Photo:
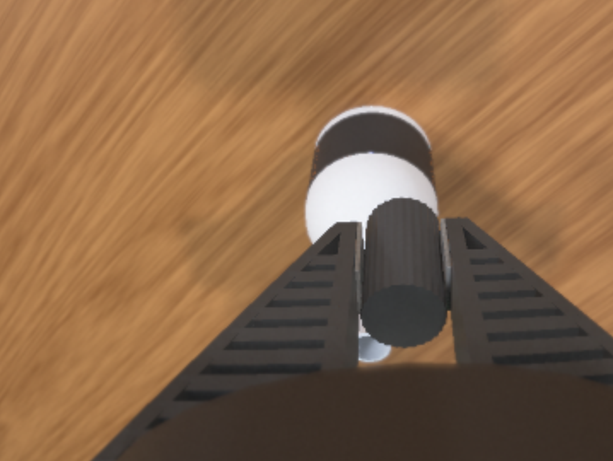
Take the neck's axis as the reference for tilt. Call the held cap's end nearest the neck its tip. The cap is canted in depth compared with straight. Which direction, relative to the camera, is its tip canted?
Away from the camera

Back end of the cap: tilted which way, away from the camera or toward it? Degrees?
Toward the camera, 3°

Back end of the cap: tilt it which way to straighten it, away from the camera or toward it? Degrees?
Away from the camera, 3°

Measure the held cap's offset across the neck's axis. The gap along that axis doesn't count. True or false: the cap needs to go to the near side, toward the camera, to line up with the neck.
False

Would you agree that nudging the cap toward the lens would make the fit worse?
Yes

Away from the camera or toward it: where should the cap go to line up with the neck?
Away from it

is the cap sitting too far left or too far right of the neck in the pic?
too far right

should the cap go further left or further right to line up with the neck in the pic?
further left

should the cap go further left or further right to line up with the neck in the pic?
further left
